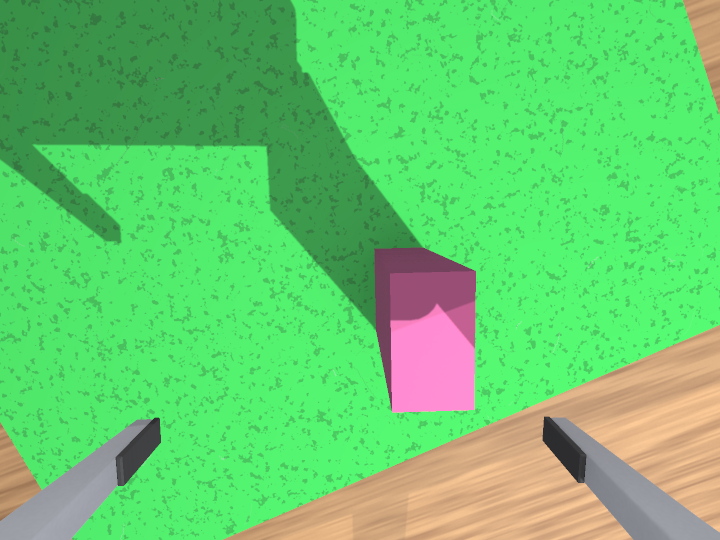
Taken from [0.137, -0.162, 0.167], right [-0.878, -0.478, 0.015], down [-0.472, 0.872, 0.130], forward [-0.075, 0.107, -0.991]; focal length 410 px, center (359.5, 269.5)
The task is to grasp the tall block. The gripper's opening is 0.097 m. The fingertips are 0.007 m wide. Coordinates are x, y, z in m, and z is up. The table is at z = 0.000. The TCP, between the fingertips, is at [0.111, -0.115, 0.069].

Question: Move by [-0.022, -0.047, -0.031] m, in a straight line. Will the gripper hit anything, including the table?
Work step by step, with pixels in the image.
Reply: Path of the gripper's tip: [353, 428] to [482, 286]
Height above the table: 0.069 m to 0.038 m
Nothing is in the way.
Answer: No.
